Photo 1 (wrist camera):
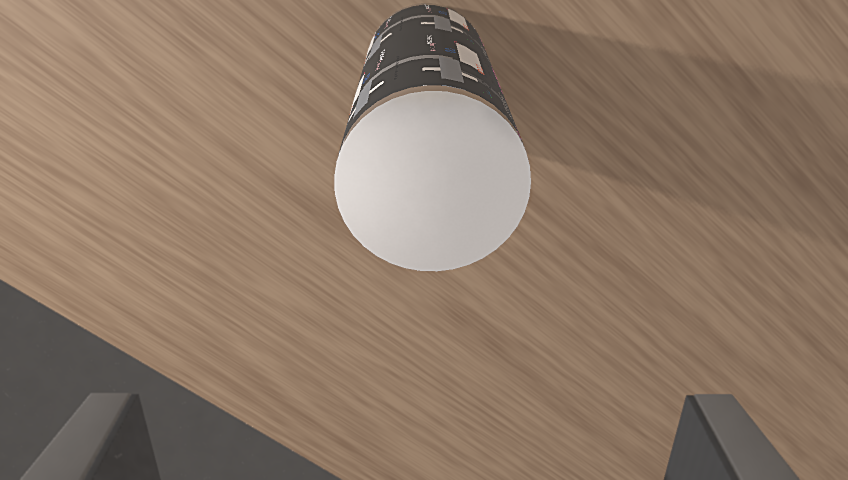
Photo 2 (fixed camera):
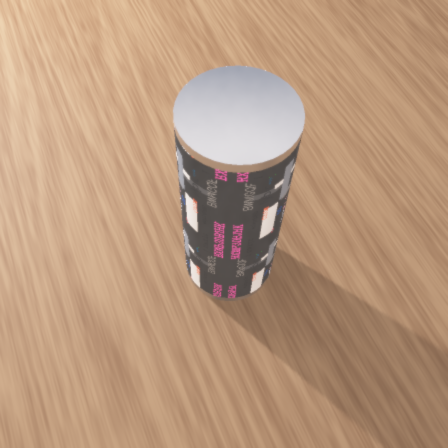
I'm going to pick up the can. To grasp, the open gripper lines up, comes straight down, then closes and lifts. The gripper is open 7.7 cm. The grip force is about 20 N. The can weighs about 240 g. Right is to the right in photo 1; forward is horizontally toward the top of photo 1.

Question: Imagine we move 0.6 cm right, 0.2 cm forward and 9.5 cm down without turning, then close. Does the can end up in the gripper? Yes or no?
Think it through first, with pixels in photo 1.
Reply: Open fingertips: (296, 180) and (576, 181)
Their height above the table: 13.0 cm
Way in: clear.
The fingers overlap it by 0.4 cm from their tips.
Width at the pads: 5.2 cm
Once gripped, the pads press on it head-on.
Weight: about 240 g
Center of mass: (428, 110), 0.1 cm horizontally from the middle of where it's gripped
The pads can hold that.
Answer: Yes
